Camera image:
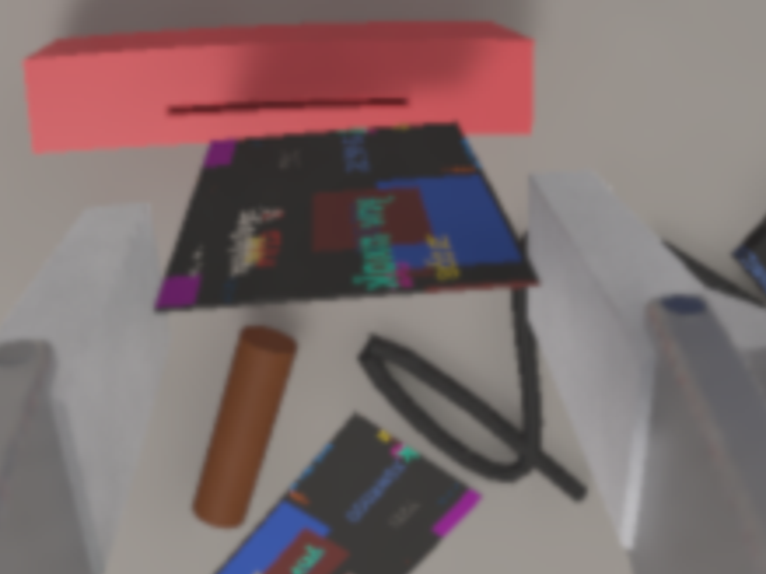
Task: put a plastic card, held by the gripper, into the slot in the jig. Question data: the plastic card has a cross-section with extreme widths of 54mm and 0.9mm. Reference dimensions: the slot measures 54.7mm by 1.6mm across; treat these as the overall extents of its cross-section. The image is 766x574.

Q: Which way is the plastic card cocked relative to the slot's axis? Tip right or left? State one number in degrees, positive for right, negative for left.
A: +3
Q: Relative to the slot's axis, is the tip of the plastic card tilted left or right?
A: Right
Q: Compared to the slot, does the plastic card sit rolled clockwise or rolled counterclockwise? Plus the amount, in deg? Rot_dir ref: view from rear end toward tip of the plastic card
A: 4° counterclockwise
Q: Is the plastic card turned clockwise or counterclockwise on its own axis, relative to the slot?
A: Counterclockwise
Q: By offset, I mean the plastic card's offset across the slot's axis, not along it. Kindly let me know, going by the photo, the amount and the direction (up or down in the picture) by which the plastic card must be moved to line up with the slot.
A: Up, 3.3 mm
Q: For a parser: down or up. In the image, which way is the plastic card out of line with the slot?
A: down
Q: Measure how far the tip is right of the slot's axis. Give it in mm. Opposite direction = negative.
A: +9.5
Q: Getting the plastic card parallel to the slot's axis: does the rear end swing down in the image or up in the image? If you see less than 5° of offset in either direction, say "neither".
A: neither
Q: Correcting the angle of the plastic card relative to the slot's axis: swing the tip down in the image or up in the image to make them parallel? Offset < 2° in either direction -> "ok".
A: Down
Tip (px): [333, 131]
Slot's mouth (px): [288, 105]
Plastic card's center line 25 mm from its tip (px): [336, 165]
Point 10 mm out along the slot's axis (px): [290, 113]
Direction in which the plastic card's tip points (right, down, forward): [0.09, -0.48, 0.87]
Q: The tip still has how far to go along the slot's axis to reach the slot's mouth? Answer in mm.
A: Hard to tell from nearly end-on: probably 0 to 23 mm. A side view would help.
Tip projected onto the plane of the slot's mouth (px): [329, 120]
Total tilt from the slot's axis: 5°
